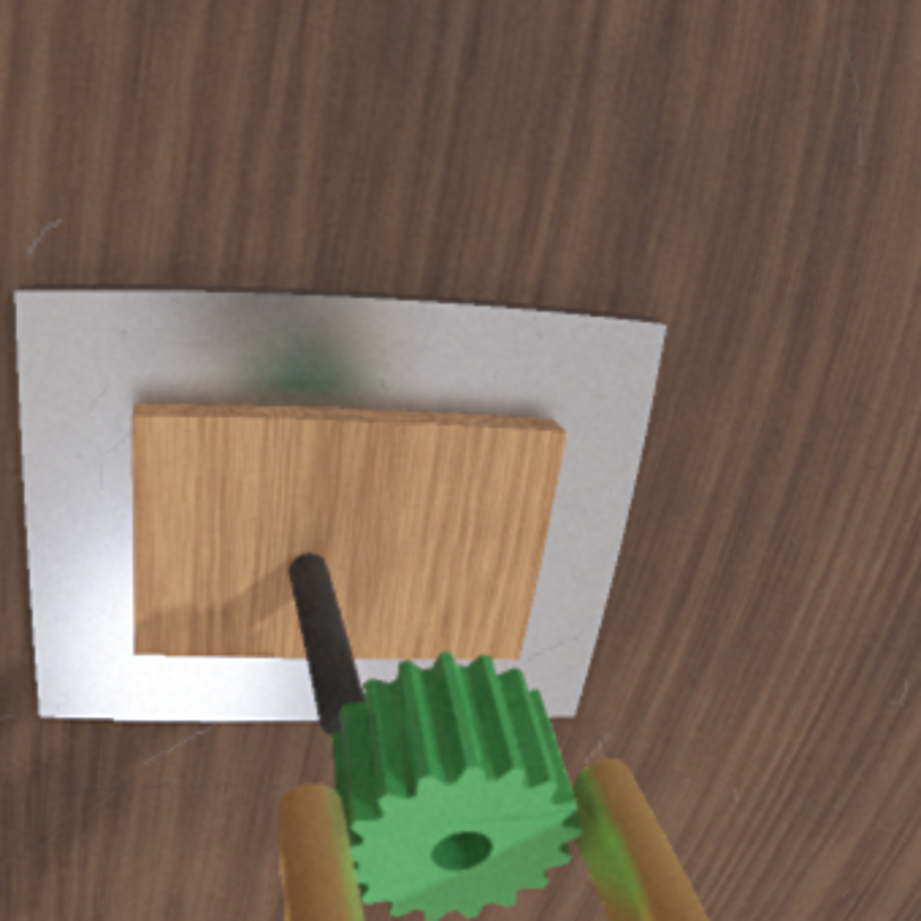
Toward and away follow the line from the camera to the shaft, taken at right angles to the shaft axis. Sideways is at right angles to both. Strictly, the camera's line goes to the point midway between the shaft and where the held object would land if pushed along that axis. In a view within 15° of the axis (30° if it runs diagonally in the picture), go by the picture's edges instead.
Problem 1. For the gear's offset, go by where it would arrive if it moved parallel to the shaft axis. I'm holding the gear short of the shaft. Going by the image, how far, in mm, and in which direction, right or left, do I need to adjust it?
13.8 mm, left

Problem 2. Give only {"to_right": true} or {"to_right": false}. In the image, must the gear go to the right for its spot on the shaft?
{"to_right": false}

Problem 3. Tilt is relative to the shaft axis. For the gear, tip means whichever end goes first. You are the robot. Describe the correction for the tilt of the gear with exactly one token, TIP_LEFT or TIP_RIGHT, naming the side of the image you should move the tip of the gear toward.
TIP_LEFT

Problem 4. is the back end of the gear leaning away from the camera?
yes

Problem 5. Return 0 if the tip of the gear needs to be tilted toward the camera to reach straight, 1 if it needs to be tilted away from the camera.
1

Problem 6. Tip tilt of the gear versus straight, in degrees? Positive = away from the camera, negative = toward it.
-4°
